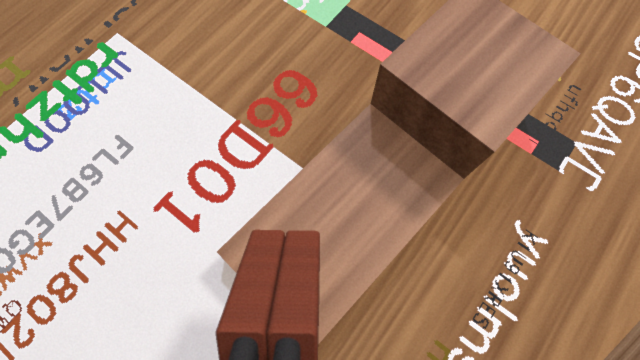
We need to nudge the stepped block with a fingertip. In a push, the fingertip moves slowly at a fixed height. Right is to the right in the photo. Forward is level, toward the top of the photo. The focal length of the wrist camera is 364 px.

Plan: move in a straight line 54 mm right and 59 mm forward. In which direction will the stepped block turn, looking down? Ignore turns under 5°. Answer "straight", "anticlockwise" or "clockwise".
straight
